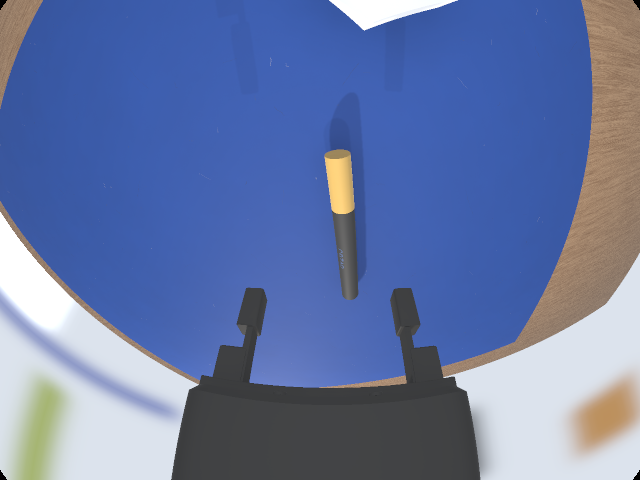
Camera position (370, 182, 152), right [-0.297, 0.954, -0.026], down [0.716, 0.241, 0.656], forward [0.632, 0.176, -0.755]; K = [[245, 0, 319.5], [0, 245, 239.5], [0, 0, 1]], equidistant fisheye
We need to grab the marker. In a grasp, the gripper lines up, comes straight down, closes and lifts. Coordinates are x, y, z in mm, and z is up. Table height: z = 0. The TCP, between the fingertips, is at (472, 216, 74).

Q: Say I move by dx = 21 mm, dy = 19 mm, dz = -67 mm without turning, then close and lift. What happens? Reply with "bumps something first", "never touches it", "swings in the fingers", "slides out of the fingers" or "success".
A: success

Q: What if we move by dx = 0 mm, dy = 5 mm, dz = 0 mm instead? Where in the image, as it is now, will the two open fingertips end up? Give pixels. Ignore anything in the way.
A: (273, 296) and (398, 296)

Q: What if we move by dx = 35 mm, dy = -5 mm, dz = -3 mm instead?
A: (252, 317) and (356, 319)

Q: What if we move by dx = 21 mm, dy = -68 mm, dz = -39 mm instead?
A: (183, 244) and (272, 244)

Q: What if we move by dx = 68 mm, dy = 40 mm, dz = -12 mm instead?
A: (306, 338) and (389, 337)

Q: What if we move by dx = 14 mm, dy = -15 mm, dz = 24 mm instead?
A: (228, 336) and (359, 341)

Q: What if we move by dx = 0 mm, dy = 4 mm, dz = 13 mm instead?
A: (269, 316) and (402, 315)

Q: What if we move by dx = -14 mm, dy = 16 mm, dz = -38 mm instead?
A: (305, 239) and (412, 239)
